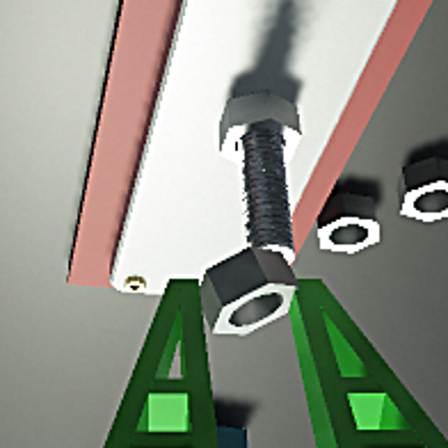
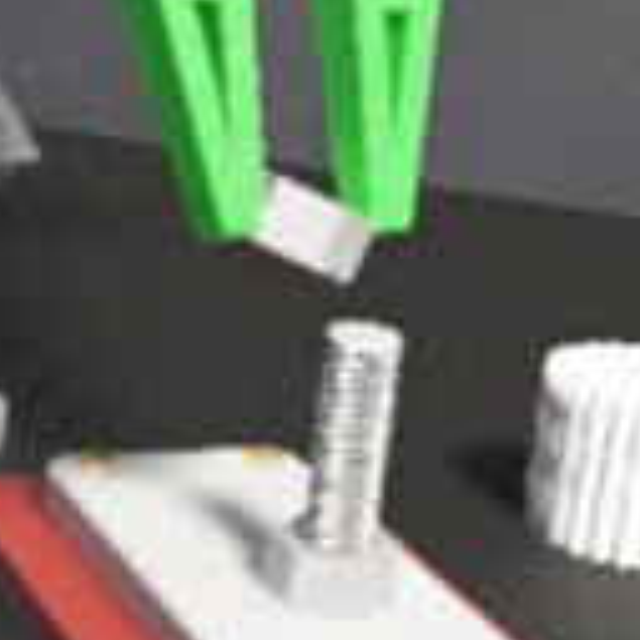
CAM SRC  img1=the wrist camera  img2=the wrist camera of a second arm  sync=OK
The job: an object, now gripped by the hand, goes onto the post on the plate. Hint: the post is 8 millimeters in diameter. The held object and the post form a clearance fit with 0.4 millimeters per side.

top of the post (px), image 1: (271, 258)

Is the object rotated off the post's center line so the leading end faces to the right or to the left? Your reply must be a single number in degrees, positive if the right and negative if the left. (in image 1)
-20
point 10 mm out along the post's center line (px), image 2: (377, 243)
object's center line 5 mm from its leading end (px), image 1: (251, 299)
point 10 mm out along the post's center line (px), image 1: (276, 312)

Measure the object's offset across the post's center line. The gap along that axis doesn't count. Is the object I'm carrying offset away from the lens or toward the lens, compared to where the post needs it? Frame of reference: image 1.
It's offset toward the lens.

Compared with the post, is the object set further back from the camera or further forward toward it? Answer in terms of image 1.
Further forward
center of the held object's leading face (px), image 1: (238, 272)

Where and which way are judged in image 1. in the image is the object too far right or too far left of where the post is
too far left

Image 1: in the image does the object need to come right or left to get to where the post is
right
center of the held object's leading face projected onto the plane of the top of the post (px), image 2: (277, 316)

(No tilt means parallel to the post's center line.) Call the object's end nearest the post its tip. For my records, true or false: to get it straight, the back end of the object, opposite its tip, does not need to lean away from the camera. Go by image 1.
True

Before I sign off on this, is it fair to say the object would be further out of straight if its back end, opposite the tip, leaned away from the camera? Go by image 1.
Yes
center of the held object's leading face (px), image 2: (286, 253)
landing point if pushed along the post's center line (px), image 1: (235, 233)
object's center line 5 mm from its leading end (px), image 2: (306, 210)
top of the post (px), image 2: (364, 333)

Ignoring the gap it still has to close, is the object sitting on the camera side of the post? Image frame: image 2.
No

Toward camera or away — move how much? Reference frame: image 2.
2.1 mm toward the camera.

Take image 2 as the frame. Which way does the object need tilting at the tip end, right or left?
Right

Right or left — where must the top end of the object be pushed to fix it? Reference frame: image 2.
It must be pushed to the left.

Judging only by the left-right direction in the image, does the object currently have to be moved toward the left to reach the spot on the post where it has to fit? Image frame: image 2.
No

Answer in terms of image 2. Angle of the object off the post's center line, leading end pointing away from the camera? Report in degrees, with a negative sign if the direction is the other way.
-11

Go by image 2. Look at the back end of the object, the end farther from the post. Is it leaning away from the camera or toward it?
Away
